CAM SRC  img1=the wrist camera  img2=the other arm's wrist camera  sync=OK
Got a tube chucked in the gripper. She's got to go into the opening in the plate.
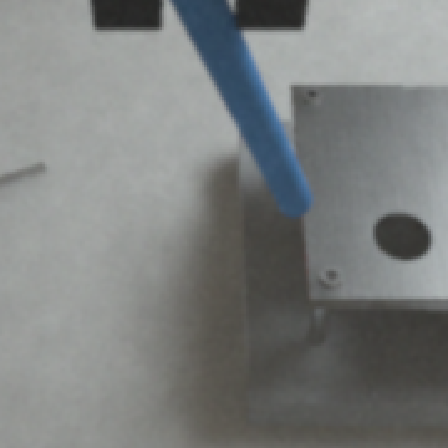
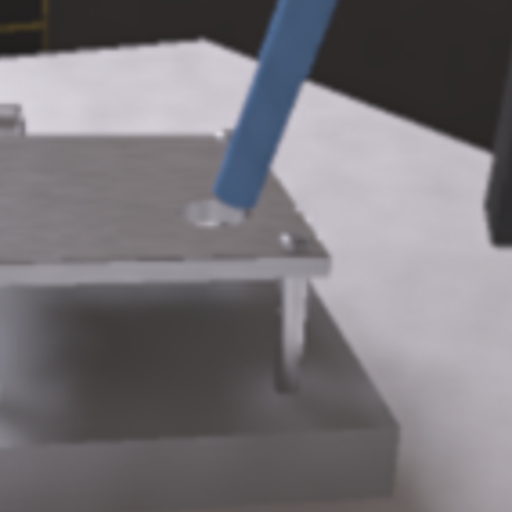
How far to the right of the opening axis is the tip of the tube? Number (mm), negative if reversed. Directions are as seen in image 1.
-26.5
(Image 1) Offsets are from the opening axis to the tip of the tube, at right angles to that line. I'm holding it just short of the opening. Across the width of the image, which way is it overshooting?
To the left.
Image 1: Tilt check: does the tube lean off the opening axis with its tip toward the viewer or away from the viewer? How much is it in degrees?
away, 17.2 degrees
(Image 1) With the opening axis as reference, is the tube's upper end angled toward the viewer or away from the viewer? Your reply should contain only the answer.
toward
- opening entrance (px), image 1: [402, 236]
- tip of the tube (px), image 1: [295, 201]
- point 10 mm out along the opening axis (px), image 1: [410, 212]
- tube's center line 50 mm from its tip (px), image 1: [246, 98]
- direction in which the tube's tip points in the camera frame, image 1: [0.28, 0.40, 0.87]
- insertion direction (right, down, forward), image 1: [0.00, 0.61, 0.79]
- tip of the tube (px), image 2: [235, 195]
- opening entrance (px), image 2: [213, 212]
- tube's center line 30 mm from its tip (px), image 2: [292, 41]
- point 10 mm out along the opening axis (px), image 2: [215, 163]
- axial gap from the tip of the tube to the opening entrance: 12.5 mm
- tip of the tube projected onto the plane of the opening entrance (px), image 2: [231, 263]
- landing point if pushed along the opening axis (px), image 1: [290, 230]
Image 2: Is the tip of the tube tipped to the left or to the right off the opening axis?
left
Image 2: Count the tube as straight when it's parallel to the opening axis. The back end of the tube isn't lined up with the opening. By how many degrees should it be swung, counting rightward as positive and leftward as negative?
-15.3°
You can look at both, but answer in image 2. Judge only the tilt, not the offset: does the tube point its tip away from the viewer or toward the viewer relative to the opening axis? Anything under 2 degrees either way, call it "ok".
away
